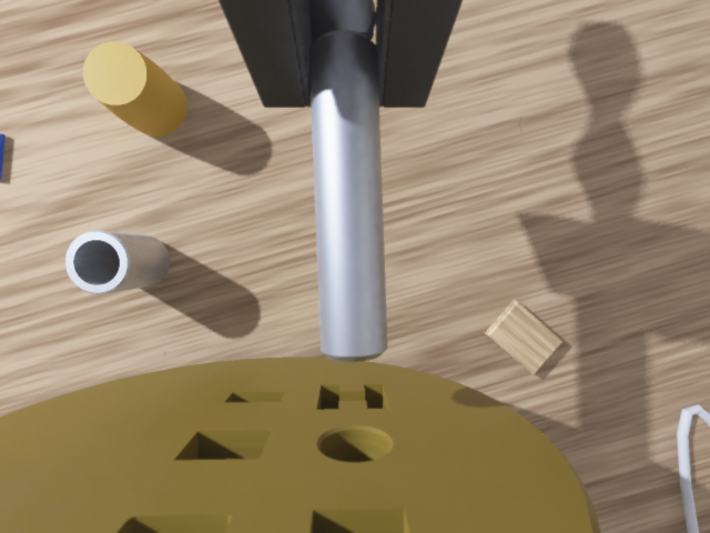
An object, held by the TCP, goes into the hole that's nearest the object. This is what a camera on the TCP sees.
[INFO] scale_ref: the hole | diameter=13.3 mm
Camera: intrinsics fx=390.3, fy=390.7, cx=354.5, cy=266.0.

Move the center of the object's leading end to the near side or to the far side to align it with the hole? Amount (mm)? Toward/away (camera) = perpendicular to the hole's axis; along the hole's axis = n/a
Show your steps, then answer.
Leading end at (354, 354), hole at (354, 442)
Gap along the axis ≈ 16.4 mm
Pushed straight in, it lands at (354, 438)
Its miss has a component of 3.3 px to the far side
Scale that way ≈ 2.49 px/mm
Offset = 3.3 / 2.49 = 1.3 mm
Answer: near side, 1.3 mm
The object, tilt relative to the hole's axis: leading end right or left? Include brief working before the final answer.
Leading end at (354, 354)
50 mm back along its center line: (344, 91)
If it were straight, that would be at (353, 90)
The difference has a component of 9.1 px left
At about 5.31 px/mm, that's 9.1 / 5.31 = 1.7 mm
Its tail end leans asin(1.7 / 50) = 2° that way, so its leading end points right
Answer: right
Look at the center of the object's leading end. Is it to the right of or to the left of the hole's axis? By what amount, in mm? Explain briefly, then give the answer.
Leading end at (354, 354), hole at (354, 442)
Gap along the axis ≈ 16.4 mm
Pushed straight in, it lands at (354, 438)
Its miss has a component of 0.1 px left
Scale that way ≈ 5.21 px/mm
Offset = 0.1 / 5.21 = 0.0 mm
Answer: 0.0 mm
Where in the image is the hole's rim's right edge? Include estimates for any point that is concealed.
(389, 441)
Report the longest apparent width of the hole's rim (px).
70 px
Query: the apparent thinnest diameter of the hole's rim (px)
34 px
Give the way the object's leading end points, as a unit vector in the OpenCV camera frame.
[0.04, 1.00, 0.03]
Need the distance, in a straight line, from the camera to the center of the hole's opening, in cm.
8.1 cm
